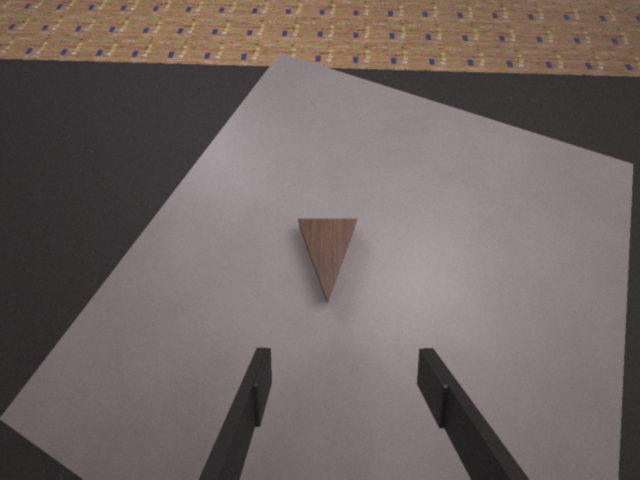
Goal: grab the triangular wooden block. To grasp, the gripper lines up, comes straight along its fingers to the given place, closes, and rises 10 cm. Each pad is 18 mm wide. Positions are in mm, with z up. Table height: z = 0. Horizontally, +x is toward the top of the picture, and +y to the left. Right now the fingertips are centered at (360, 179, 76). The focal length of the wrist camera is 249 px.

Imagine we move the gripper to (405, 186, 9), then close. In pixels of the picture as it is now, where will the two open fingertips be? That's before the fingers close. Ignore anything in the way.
(283, 291) and (370, 291)

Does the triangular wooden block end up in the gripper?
Yes.
